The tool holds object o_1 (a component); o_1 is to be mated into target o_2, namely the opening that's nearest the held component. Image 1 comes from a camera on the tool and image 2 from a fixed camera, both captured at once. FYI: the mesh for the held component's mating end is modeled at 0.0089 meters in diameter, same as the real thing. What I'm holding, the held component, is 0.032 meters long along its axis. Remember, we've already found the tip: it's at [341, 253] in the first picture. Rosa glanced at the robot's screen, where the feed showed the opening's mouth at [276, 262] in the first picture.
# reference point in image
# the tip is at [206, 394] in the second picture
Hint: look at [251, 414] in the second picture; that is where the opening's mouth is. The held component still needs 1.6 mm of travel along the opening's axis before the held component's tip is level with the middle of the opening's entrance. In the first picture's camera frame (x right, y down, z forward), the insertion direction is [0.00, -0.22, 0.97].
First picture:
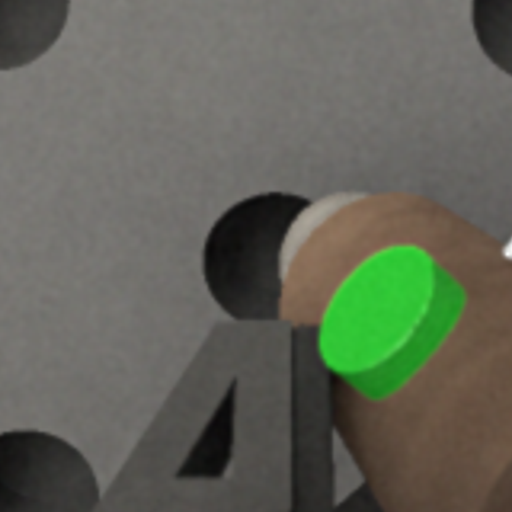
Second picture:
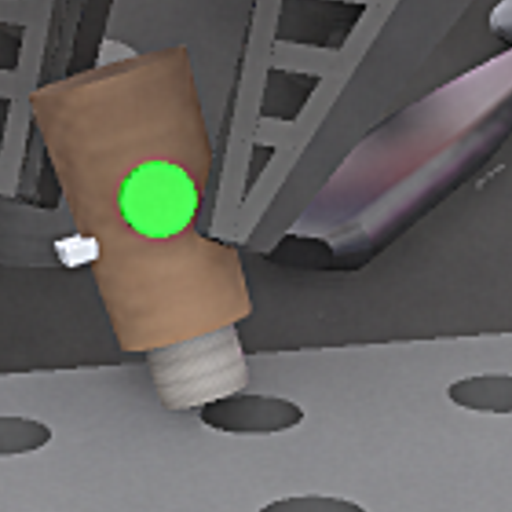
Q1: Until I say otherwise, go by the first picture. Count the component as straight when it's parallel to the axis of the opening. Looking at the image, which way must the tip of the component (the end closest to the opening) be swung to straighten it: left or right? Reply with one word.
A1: right
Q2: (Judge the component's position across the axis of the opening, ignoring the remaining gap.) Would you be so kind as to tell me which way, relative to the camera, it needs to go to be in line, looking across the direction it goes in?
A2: Away from the camera
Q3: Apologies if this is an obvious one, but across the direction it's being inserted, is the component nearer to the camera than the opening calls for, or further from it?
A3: nearer
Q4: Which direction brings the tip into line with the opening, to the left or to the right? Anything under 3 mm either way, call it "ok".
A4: Left
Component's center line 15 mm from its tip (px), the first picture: [443, 358]
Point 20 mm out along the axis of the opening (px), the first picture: [267, 420]
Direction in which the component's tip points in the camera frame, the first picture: [-0.34, -0.21, 0.92]
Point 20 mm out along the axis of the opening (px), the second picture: [250, 216]
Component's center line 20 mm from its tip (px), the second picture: [145, 196]
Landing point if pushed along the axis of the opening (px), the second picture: [206, 409]
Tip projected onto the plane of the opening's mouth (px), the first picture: [341, 244]
